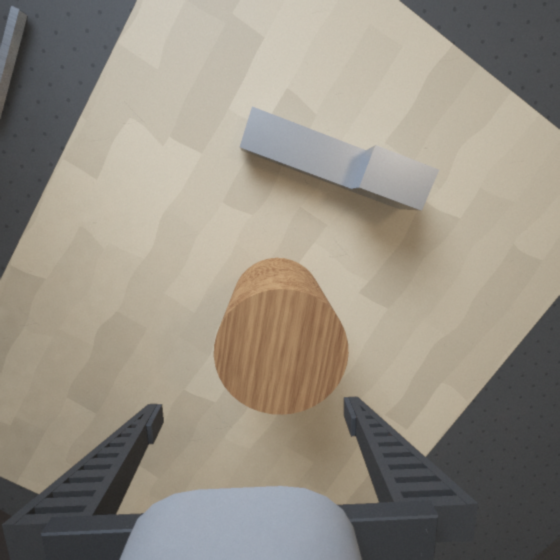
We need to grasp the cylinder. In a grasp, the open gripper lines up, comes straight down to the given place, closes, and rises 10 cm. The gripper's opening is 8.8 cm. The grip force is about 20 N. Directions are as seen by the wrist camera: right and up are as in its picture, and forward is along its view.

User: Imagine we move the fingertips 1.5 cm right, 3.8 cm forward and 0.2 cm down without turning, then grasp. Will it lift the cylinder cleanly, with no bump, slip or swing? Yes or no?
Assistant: No

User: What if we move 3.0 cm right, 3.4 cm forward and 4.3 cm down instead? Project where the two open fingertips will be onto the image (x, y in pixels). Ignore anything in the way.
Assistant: (234, 463) and (383, 457)

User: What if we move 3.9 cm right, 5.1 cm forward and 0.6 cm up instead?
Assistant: (252, 371) and (390, 367)

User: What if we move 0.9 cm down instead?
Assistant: (164, 430) and (343, 423)

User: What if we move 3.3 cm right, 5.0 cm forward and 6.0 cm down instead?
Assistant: (243, 477) and (381, 471)
